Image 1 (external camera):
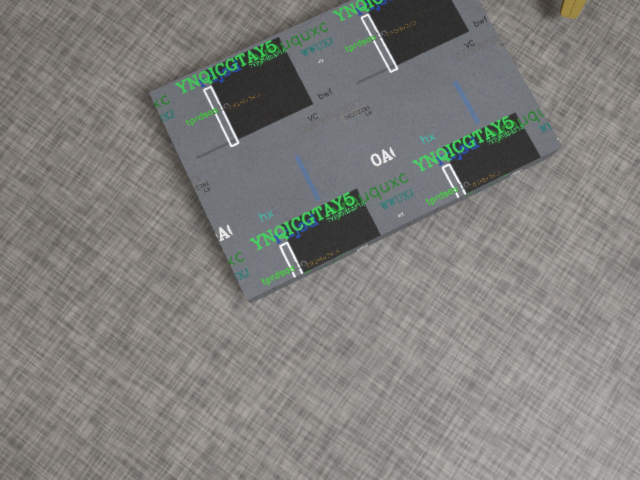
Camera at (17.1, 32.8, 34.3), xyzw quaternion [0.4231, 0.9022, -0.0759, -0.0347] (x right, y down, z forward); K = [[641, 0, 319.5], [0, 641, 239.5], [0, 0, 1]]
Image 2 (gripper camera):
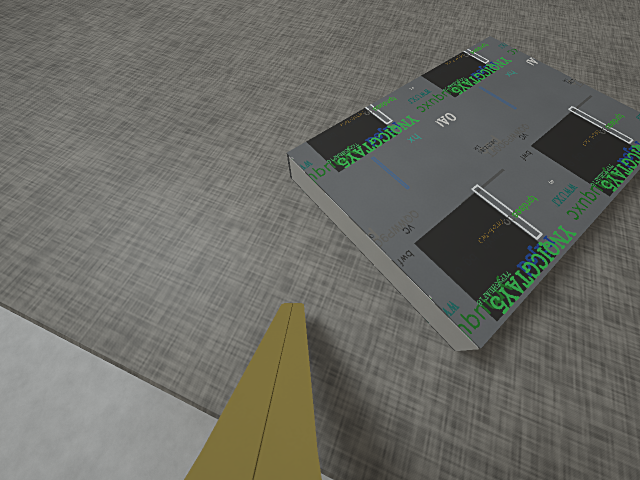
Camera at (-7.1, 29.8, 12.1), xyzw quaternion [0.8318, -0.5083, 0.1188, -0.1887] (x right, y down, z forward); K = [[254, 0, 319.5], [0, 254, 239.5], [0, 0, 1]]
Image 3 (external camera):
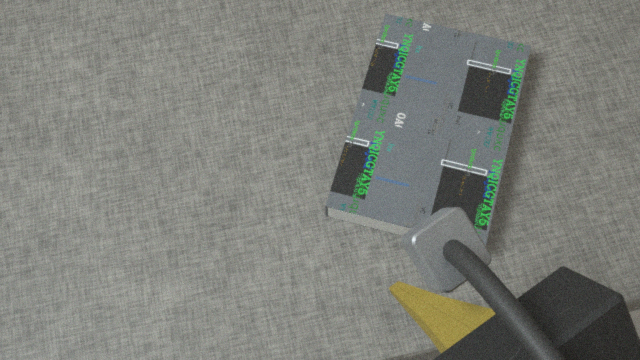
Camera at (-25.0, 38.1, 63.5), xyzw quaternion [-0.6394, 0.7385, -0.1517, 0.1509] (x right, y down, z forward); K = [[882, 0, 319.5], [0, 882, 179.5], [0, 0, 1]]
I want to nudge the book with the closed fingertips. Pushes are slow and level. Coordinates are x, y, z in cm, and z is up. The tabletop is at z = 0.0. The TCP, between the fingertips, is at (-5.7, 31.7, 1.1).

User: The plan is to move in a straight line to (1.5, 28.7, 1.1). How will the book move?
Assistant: It slides along with almost no turn.
